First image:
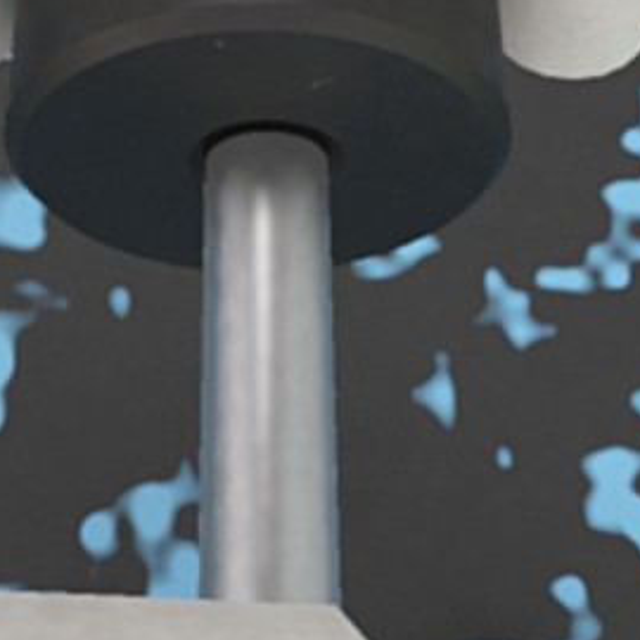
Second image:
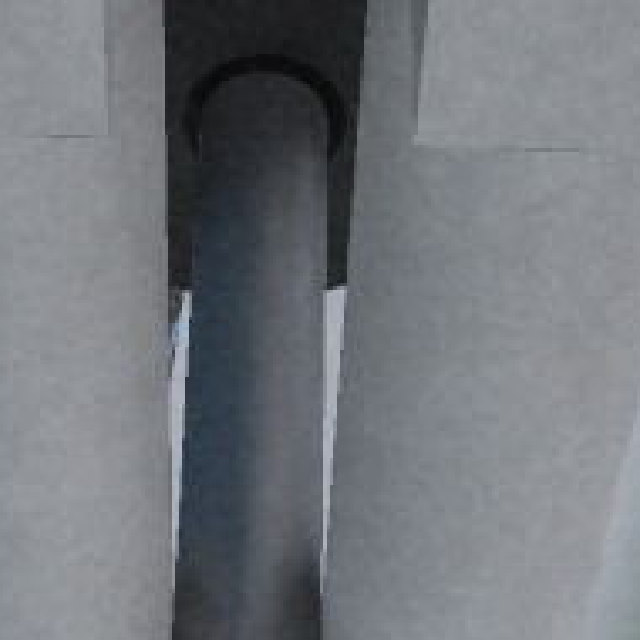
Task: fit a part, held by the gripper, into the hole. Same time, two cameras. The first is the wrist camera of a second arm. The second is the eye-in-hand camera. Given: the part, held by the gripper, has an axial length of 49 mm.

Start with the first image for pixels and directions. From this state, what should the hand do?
It's lined up and straight, so slide it straight in.
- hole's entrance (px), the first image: (266, 161)
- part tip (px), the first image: (266, 163)
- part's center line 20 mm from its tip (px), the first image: (268, 491)
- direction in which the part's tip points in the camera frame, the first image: [0.00, -0.85, 0.53]
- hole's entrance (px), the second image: (264, 122)
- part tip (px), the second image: (264, 123)
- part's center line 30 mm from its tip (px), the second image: (249, 538)
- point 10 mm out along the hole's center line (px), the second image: (260, 248)
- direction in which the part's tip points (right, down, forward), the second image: [0.03, -0.85, 0.52]
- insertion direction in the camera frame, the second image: [0.03, -0.85, 0.52]
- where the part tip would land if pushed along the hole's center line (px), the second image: (264, 121)
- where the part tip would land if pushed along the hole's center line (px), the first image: (266, 161)

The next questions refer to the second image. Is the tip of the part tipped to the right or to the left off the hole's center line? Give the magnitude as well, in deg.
0°
